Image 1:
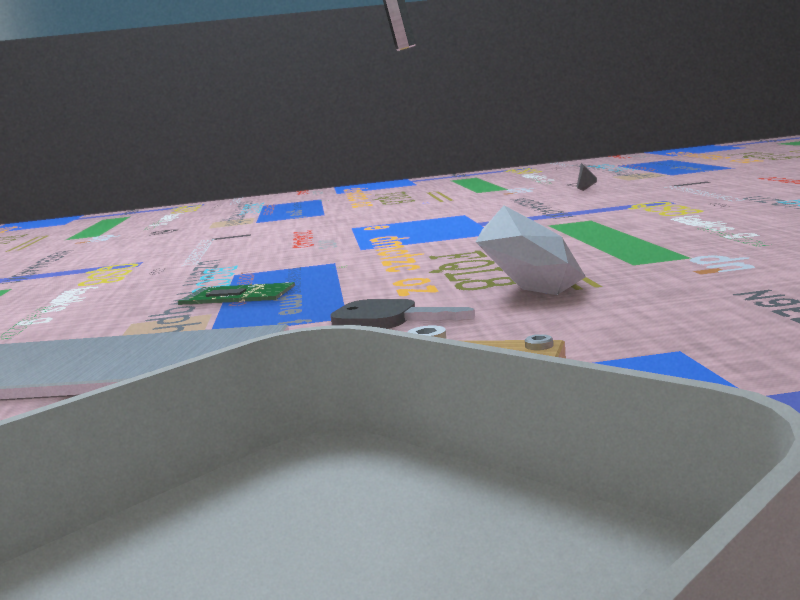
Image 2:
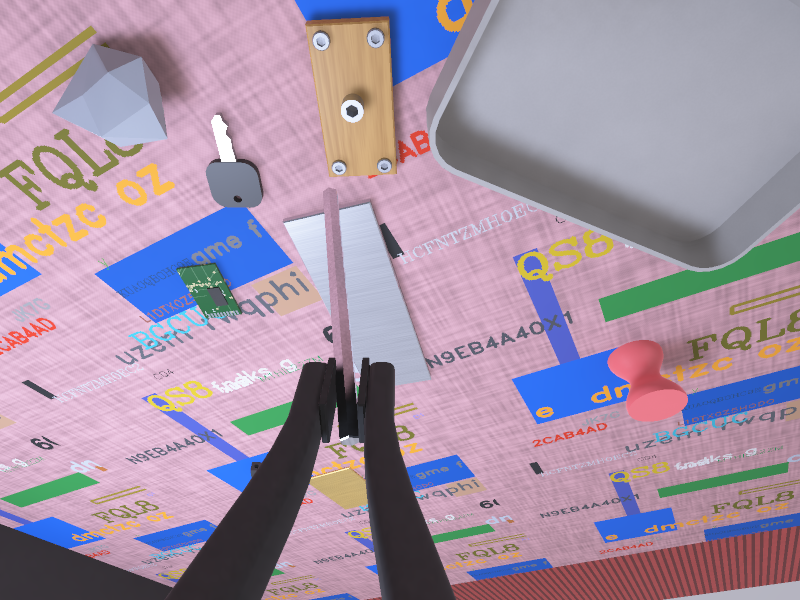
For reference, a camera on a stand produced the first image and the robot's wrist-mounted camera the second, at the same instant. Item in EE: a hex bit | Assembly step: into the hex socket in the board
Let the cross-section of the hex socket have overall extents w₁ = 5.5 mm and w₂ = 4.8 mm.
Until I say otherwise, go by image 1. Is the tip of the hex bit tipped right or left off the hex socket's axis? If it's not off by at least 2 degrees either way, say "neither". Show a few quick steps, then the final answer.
Tip at [406, 48]
10 mm back along its center line: [394, 2]
If it were straight, that would be at [402, 1]
The difference has a component of 7.7 px left
At about 4.5 px/mm, that's 7.7 / 4.5 = 1.7 mm
Its tail end leans asin(1.7 / 10) = 10° that way, so its tip points right
Answer: right
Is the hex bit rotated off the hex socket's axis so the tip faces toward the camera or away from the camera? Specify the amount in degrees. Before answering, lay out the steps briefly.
If it were straight, the hex bit would be seen about 93° from end-on
It's seen about 89° from end-on
Its tail end leans 93 - 89 = 4° toward the camera, so its tip points away from the camera
Answer: away, 4 degrees
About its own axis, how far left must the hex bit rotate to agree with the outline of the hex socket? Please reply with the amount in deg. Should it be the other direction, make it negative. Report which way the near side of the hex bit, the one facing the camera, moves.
3
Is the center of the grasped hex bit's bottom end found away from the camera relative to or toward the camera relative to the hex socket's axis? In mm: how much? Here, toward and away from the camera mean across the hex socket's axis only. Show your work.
Image 1: tip at [406, 48], hex socket at [426, 330]
Image 2: tip at [330, 192], hex socket at [352, 111]
Let g be the gap along the axis, d the offset away from image 1's camera, and s the offset to the right in image 1
s ≈ 1.6 mm
In image 1 it looks 64.0 mm out along the axis: 0.96 g + 0.27 d = 64.0
In image 2 it looks -2.8 mm across the axis (right is positive): -0.84 d - 0.54 s = -2.8
Solving: g = 66.0 mm, d = 2.3 mm
Answer: away, 2.3 mm
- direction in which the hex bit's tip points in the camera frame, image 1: [0.27, 0.91, 0.30]
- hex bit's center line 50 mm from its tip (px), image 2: [340, 320]
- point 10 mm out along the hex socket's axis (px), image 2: [350, 121]
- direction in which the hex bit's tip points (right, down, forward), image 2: [-0.14, -0.77, 0.62]
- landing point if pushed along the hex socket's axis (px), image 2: [345, 109]
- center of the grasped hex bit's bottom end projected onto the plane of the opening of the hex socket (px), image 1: [432, 327]
